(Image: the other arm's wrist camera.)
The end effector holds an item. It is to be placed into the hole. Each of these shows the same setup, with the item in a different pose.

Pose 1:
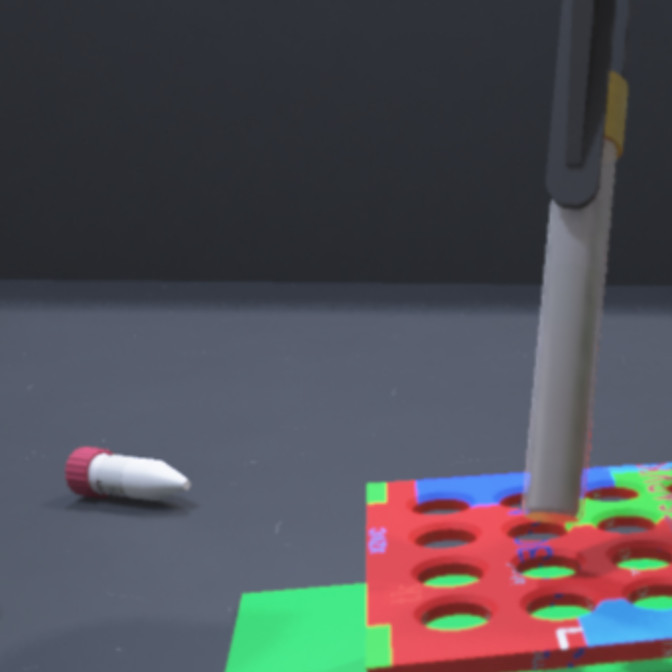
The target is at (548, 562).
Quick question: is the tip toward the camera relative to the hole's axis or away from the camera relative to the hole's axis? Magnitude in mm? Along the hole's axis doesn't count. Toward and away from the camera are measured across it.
2 mm toward
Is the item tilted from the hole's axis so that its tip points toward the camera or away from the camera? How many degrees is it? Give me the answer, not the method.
31° toward
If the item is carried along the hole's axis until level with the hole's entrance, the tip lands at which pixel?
(554, 565)

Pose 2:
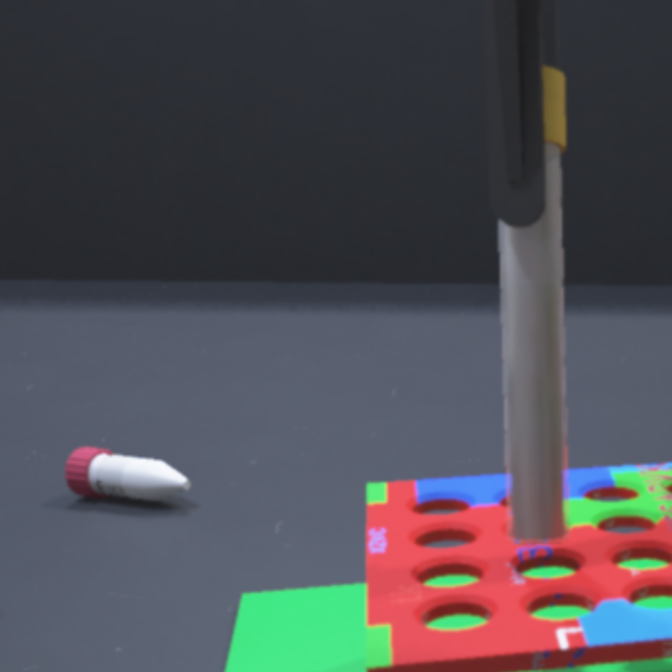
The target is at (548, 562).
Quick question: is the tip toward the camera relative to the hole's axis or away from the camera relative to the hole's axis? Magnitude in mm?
0 mm
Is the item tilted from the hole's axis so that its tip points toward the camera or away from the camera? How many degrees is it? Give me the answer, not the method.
20° toward
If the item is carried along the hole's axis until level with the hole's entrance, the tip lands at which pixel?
(539, 561)

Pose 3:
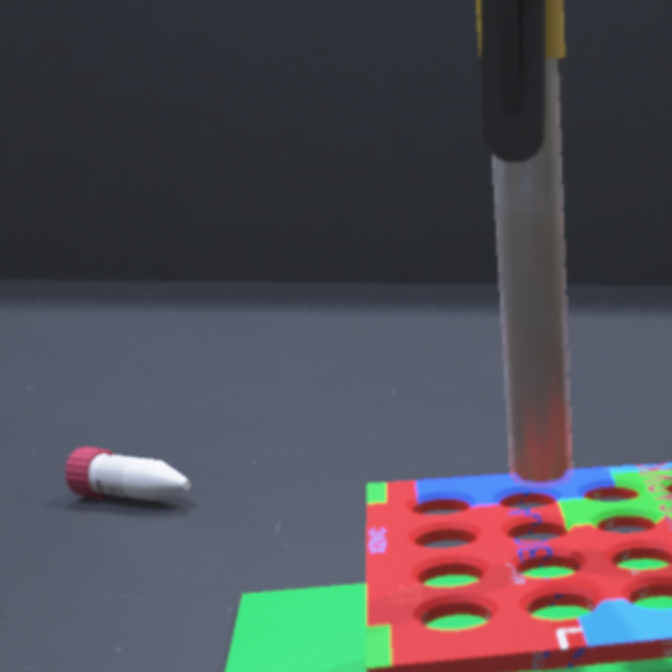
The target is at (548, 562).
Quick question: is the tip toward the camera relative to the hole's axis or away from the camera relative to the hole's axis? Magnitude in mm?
3 mm away
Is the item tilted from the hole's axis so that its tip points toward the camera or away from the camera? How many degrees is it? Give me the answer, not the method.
0°
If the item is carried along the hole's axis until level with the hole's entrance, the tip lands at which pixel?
(545, 557)

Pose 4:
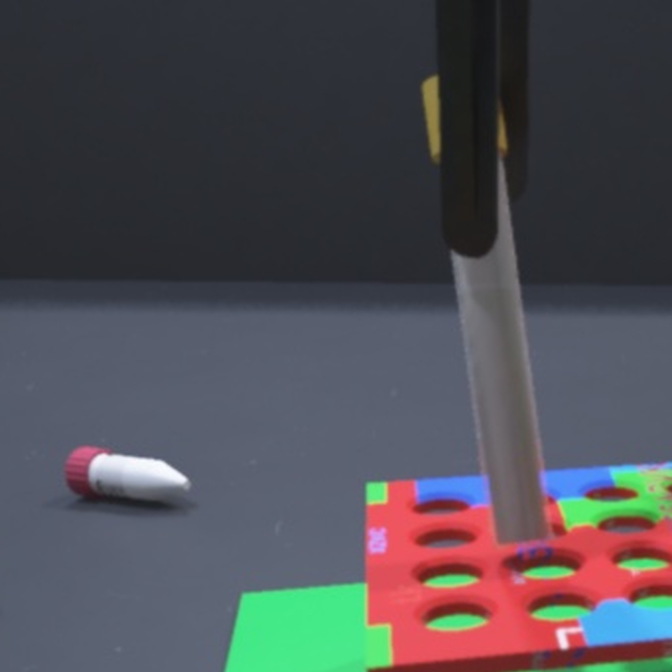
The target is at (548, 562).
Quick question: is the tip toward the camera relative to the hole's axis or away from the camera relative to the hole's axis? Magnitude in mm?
1 mm away
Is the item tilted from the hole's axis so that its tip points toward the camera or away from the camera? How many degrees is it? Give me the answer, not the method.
21° toward
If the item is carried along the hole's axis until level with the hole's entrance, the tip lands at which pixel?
(524, 561)

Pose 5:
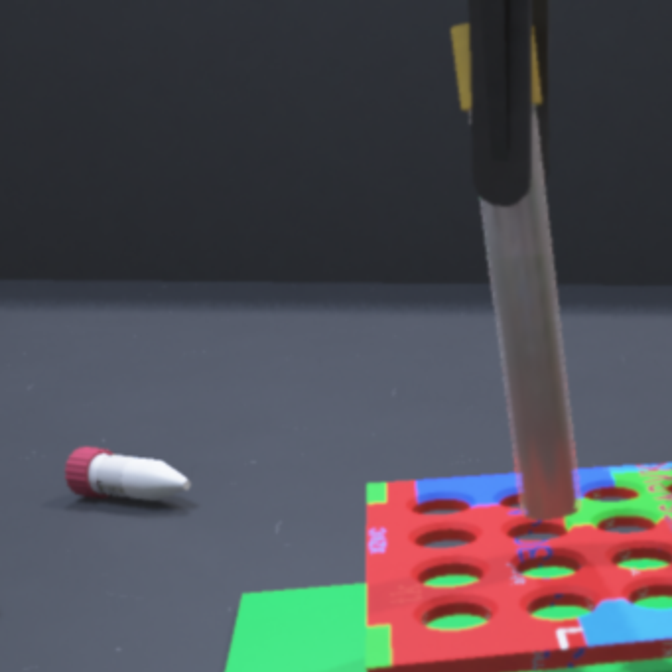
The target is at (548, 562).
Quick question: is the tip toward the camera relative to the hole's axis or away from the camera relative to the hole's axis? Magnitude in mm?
4 mm away
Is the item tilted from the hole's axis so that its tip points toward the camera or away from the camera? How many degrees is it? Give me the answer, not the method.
7° toward
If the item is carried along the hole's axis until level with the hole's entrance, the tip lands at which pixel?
(553, 553)

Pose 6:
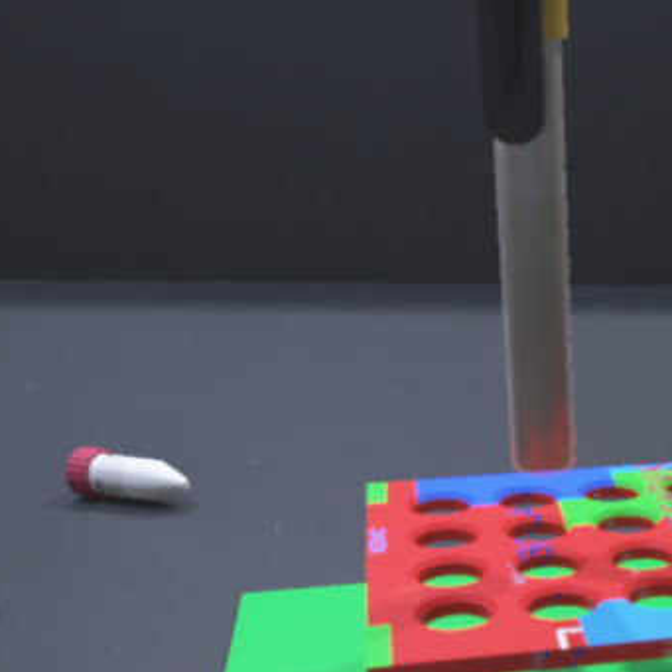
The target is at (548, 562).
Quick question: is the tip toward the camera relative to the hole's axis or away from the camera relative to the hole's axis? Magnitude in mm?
0 mm
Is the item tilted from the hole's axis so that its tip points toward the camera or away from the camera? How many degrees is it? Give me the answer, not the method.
0°
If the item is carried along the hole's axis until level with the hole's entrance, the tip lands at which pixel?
(548, 562)

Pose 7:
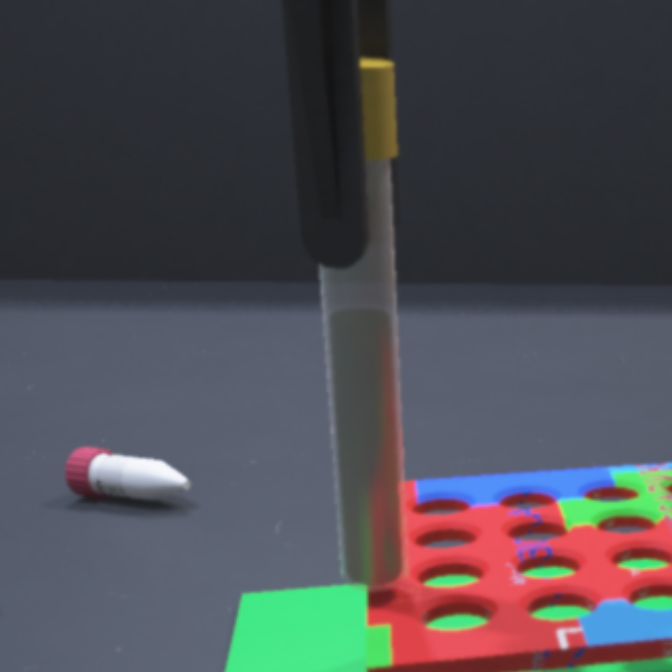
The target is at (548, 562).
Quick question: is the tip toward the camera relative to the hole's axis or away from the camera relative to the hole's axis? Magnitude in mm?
9 mm toward
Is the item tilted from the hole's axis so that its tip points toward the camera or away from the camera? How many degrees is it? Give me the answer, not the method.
4° away
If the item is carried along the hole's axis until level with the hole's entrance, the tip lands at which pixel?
(376, 592)

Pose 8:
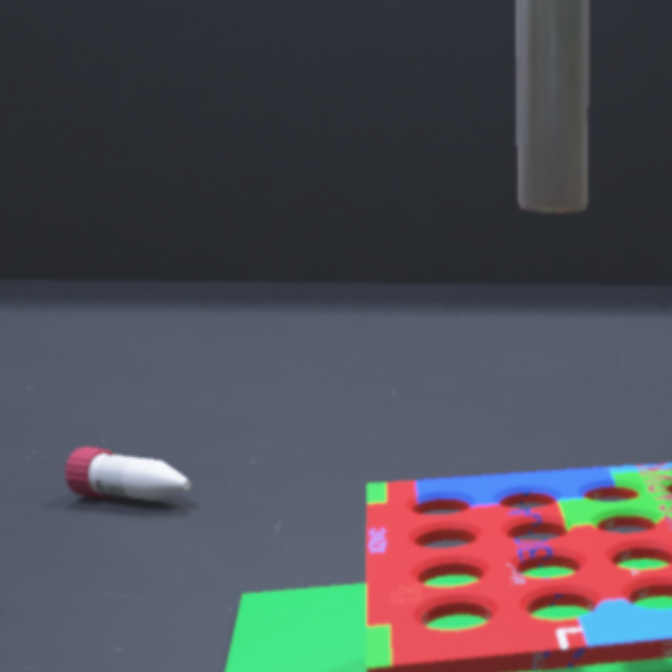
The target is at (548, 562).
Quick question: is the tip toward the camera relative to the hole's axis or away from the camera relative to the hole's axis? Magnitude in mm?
1 mm toward
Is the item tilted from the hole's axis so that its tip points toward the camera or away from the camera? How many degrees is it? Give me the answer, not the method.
1° toward
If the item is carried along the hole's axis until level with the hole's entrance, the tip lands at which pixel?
(566, 564)
